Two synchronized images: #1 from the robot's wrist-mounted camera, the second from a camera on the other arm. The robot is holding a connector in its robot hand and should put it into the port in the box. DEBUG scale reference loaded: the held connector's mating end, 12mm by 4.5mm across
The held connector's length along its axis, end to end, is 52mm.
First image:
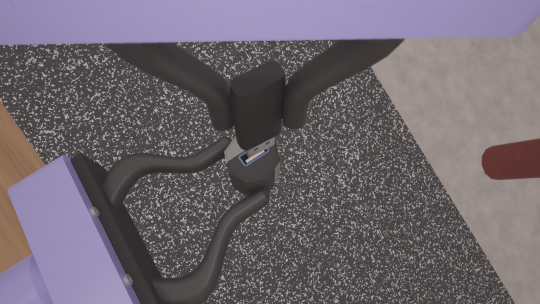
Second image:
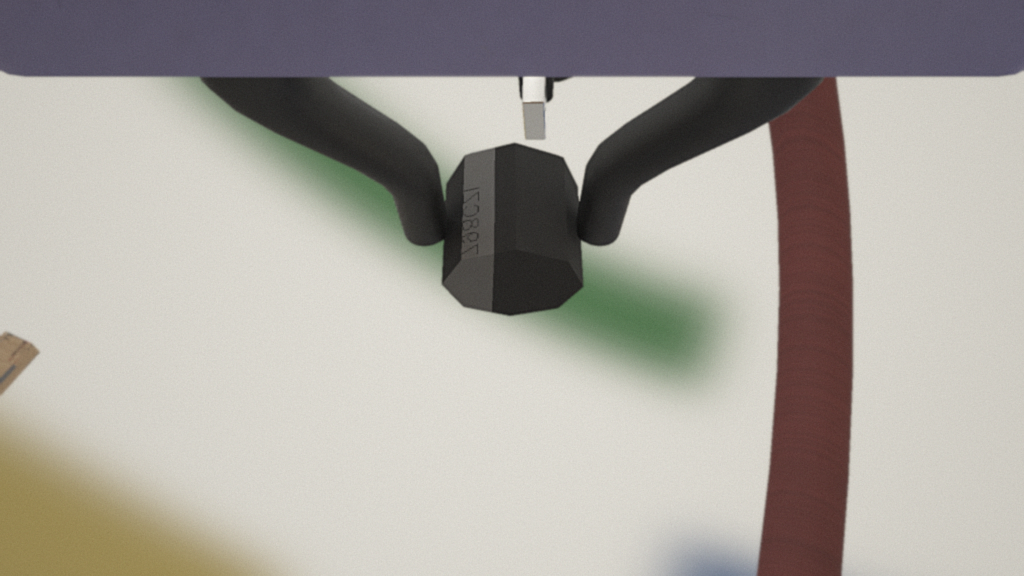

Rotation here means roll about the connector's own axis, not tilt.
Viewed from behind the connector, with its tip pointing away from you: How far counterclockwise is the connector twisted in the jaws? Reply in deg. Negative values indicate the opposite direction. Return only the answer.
27.6
